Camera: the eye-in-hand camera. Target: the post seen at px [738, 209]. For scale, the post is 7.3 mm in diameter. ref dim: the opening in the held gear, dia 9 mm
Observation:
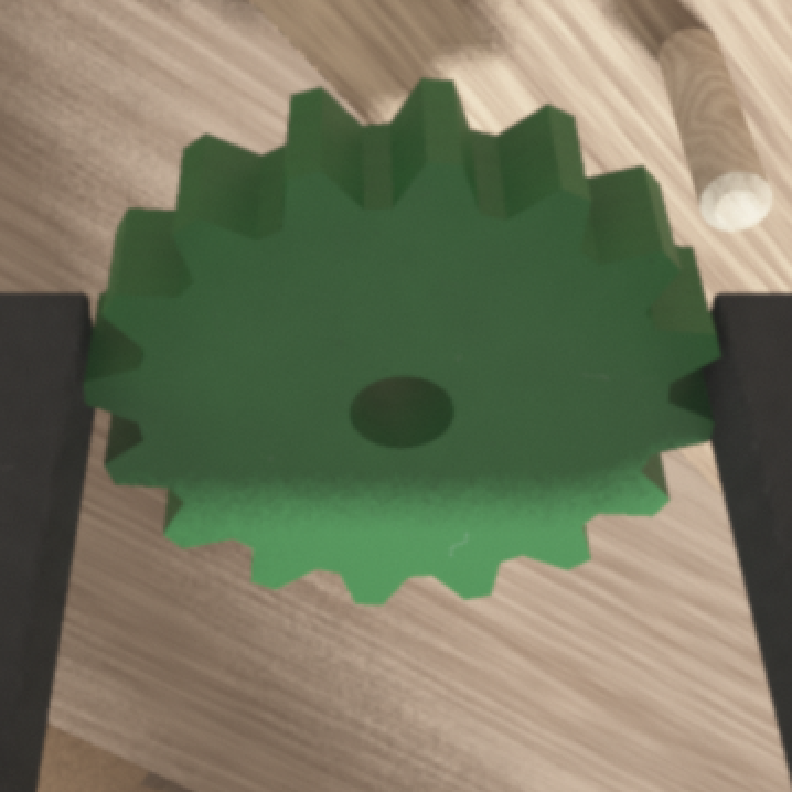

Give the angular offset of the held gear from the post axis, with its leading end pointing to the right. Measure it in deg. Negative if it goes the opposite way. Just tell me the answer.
0
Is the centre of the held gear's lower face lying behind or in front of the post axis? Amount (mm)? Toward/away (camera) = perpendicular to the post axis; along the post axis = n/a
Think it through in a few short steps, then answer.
Leading end at (398, 324), post at (738, 209)
Gap along the axis ≈ 21.7 mm
Pushed straight on, it lands at (397, 193)
Its miss has a component of 72.0 px toward the viewer
Scale that way ≈ 8.21 px/mm
Offset = 72.0 / 8.21 = 8.8 mm
So: in front, 8.8 mm
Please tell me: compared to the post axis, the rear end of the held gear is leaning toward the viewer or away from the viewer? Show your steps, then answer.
If it were straight, the held gear would be seen about 38° from end-on
It's seen about 43° from end-on
Its rear end leans 43 - 38 = 5° away from the viewer, so its leading end points toward the viewer
So: away
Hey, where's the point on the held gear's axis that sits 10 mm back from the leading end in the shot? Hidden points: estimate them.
(401, 404)
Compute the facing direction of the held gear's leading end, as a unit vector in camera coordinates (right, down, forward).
[0.00, -0.66, 0.75]
